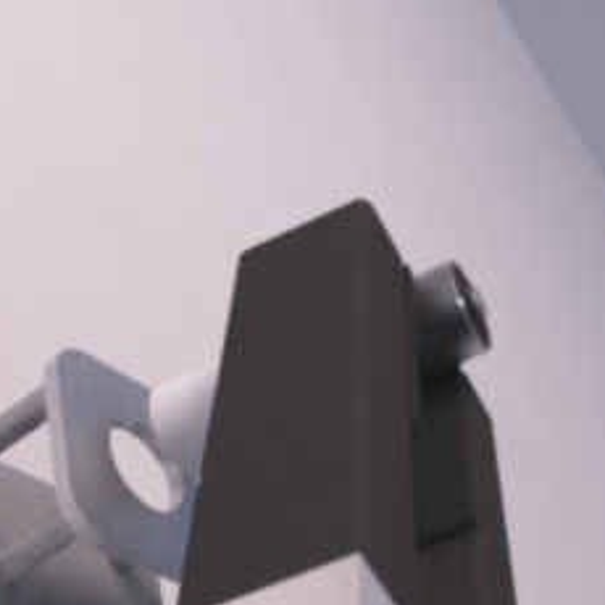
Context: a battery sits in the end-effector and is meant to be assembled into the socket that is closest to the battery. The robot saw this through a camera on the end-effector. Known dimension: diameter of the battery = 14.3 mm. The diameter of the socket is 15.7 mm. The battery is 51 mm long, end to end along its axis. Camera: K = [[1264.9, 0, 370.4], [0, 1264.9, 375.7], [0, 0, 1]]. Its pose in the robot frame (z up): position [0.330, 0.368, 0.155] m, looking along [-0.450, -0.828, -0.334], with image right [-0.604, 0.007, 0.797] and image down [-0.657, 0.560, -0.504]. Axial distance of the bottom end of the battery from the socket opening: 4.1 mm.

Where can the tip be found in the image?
(173, 431)

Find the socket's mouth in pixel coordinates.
(147, 465)

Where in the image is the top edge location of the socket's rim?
(118, 421)

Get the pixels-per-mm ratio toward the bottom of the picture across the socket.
6.7

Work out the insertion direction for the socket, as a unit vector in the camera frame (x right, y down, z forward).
[-0.80, 0.50, 0.33]

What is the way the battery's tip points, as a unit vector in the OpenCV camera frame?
[-0.89, 0.37, 0.25]

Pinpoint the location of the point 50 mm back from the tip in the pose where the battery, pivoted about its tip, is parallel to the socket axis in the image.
(440, 256)

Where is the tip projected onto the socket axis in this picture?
(167, 451)

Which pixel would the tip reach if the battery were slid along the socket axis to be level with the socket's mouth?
(153, 444)

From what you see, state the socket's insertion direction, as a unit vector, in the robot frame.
[0.00, 0.00, -1.00]

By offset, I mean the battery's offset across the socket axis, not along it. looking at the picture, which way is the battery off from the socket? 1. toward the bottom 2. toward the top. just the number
2

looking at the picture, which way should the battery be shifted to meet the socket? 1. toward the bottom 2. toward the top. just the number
1

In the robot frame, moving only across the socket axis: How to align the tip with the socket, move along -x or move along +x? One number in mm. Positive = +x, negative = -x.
0.2

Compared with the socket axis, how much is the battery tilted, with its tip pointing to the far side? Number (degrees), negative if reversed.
-4

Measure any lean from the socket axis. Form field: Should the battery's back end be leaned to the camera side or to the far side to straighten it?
The back end should be leaned 4° to the camera side.

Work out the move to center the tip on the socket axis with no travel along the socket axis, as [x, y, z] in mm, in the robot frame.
[0.2, 5.3, 0.0]

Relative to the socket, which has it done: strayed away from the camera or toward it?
away

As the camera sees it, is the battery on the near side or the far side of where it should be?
the far side

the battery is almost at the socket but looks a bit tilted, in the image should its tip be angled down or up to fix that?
its tip should be angled down.

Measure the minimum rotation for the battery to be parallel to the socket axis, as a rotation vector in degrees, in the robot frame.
[0, 10, 0]

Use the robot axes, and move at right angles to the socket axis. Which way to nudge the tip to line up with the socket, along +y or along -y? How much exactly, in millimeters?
+y, 5.3 mm
